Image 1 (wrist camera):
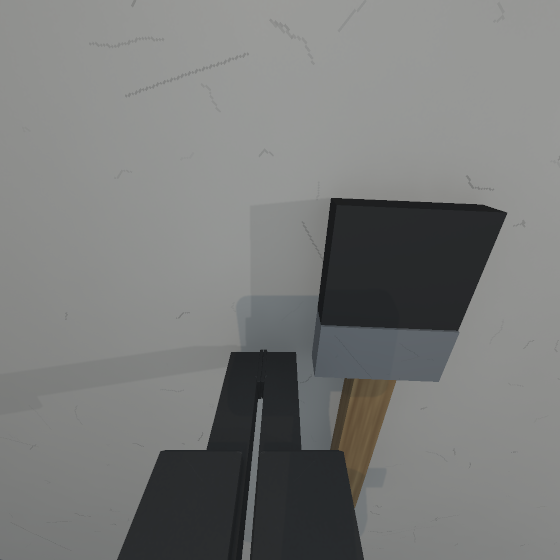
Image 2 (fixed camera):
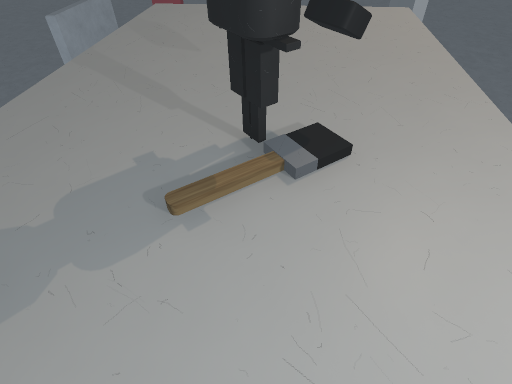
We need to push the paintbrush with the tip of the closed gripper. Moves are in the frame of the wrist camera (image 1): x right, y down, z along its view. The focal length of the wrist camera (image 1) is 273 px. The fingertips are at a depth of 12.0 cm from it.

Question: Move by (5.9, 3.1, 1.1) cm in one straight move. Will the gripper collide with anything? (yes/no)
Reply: yes

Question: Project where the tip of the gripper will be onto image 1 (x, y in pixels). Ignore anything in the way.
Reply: (389, 415)

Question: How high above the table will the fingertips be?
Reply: 1.0 cm
